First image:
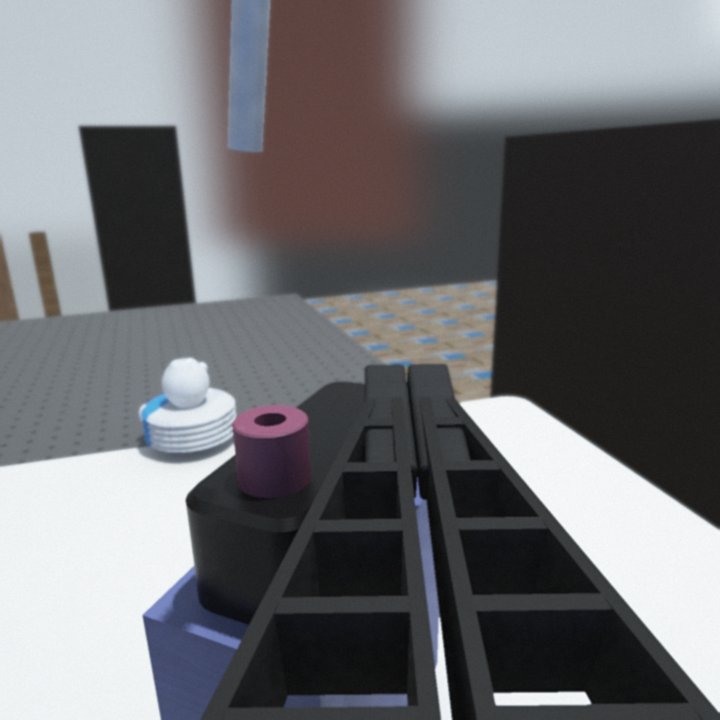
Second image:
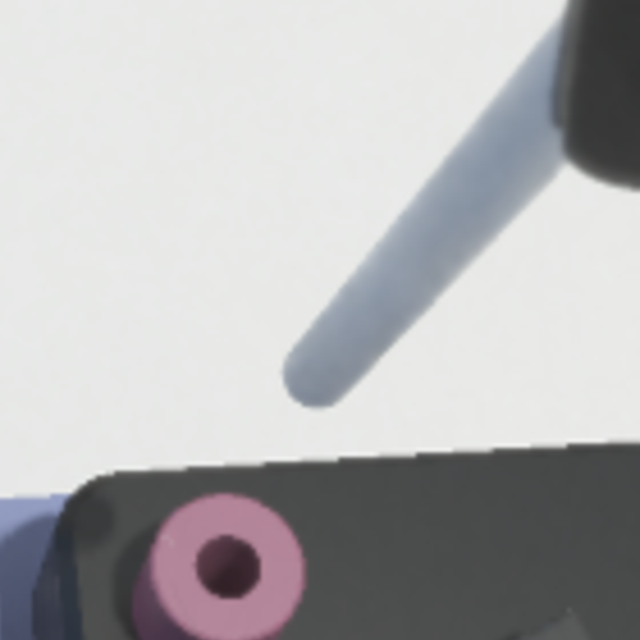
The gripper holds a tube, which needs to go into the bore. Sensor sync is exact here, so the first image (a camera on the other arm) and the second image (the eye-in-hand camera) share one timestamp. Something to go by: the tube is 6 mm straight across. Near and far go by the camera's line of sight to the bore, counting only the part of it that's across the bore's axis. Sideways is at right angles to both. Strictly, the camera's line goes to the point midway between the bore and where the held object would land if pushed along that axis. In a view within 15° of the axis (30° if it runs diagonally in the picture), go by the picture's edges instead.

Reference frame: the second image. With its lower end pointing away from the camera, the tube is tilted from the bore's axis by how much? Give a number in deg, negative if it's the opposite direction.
+10

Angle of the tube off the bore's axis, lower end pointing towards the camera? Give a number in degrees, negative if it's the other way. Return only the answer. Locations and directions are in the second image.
-10

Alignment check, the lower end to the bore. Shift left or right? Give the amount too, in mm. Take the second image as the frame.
right, 1.0 mm

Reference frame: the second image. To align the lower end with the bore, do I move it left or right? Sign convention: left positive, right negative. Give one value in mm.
-1.0
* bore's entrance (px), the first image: (270, 419)
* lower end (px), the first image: (245, 149)
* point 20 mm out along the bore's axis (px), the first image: (263, 326)
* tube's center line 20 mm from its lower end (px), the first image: (250, 18)
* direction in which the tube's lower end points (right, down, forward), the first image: [-0.13, 0.90, 0.42]
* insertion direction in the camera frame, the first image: [0.02, 0.95, 0.32]
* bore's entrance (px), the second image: (228, 567)
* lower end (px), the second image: (317, 374)
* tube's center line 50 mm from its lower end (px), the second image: (438, 236)
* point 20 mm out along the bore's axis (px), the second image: (262, 502)
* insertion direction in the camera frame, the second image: [-0.16, 0.42, 0.89]
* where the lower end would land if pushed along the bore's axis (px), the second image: (218, 565)
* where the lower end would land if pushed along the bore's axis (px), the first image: (266, 421)

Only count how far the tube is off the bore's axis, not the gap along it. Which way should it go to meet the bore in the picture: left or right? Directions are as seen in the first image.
Right

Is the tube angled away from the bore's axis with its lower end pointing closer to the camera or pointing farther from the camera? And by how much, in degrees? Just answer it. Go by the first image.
farther, 8°

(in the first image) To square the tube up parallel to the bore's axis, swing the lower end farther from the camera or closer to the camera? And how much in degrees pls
closer, 8°

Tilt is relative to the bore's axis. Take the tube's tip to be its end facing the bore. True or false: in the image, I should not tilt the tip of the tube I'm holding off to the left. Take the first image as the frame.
True

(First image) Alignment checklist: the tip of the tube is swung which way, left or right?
left
